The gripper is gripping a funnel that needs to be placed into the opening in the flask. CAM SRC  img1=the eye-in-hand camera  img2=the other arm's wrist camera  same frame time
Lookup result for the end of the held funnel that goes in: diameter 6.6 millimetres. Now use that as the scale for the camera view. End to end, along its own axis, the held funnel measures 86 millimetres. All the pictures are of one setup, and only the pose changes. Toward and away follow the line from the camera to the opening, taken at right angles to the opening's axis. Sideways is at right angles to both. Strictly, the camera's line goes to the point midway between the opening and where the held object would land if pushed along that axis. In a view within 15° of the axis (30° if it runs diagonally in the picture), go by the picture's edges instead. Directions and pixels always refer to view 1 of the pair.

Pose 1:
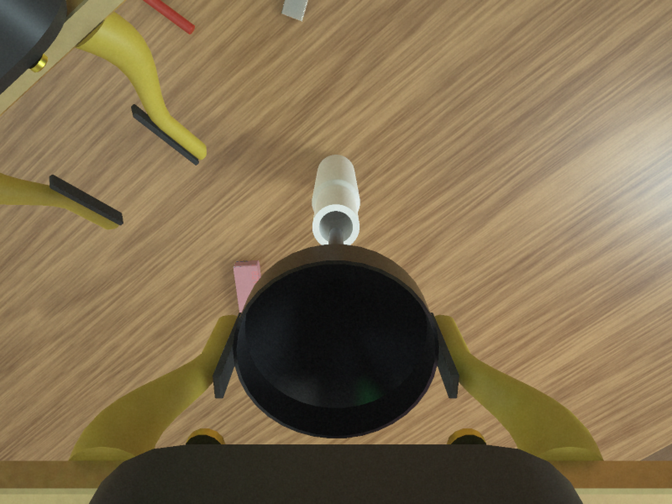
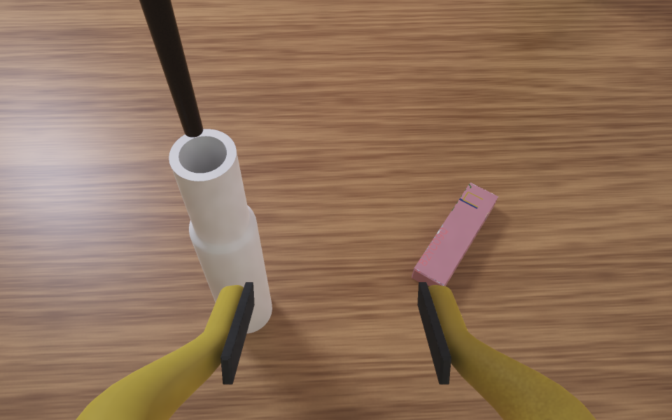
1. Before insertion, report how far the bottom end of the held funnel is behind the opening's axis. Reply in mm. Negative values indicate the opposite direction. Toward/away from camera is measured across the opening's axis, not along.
-0.7

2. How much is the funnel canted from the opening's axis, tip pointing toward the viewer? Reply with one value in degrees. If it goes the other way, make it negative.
0
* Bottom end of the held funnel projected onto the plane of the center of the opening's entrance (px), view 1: [336, 225]
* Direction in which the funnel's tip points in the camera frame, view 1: [0.00, -0.34, 0.94]

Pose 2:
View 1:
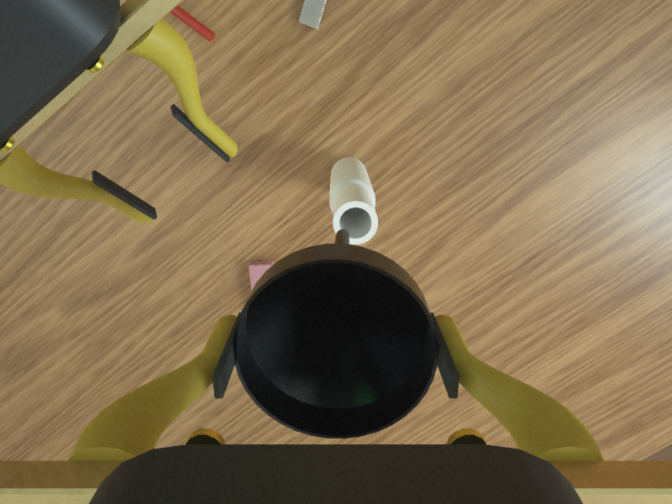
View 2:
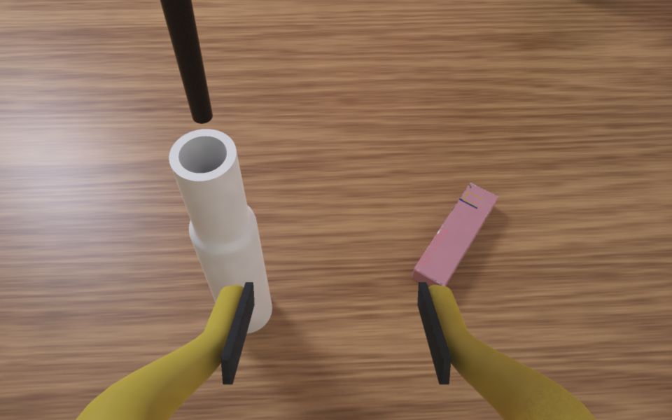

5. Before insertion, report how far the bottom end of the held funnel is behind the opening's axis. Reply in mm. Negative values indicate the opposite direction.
-1.5
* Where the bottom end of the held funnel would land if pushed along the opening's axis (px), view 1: [341, 221]
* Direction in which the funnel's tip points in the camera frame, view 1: [0.03, -0.34, 0.94]

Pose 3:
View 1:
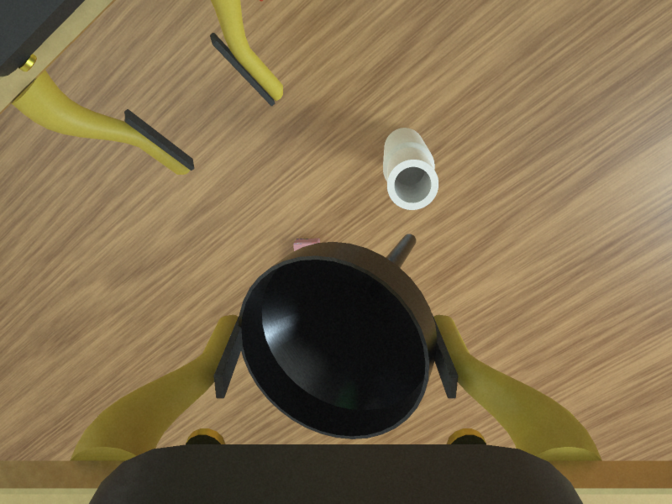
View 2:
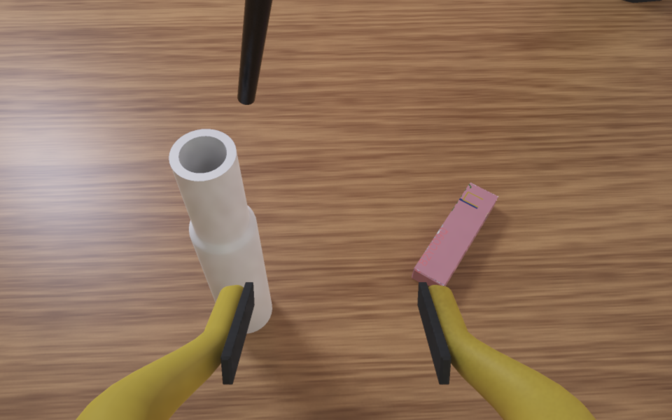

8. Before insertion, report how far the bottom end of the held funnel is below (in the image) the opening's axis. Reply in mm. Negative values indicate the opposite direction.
19.7

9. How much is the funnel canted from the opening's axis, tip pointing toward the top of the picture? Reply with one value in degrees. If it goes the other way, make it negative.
0
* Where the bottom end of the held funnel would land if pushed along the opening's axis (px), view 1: [408, 234]
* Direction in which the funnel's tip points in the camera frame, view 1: [0.35, -0.31, 0.89]

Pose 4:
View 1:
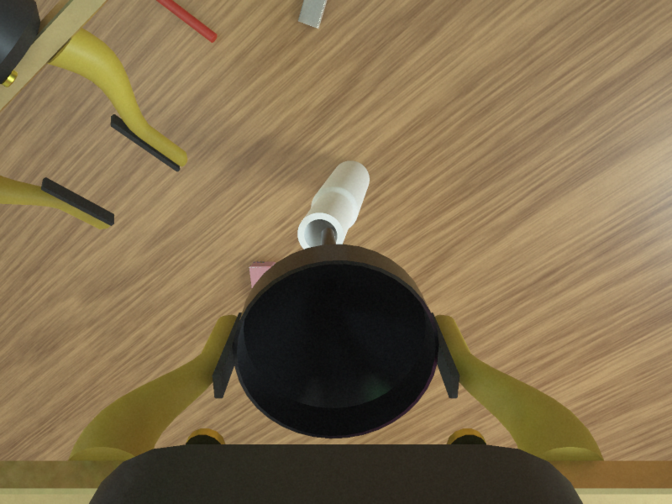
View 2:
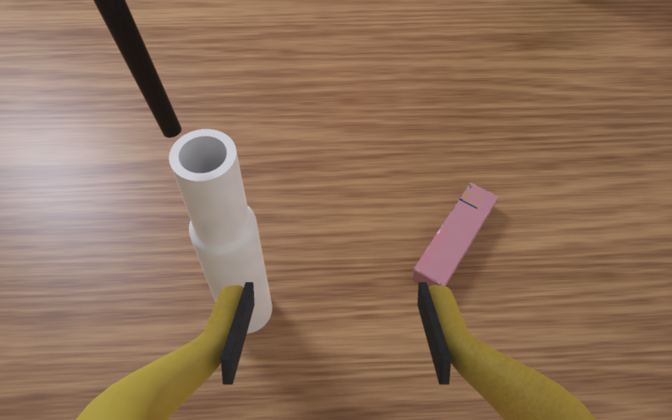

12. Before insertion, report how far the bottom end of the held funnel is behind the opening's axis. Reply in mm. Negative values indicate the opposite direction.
-5.9

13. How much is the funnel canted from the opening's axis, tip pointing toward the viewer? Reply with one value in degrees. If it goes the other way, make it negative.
-5
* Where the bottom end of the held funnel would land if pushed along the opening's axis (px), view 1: [331, 226]
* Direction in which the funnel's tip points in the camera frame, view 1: [-0.04, -0.34, 0.94]
